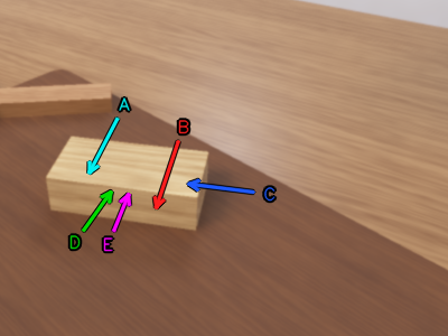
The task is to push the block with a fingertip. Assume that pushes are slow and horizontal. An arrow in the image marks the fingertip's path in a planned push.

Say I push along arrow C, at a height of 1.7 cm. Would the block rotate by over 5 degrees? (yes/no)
no
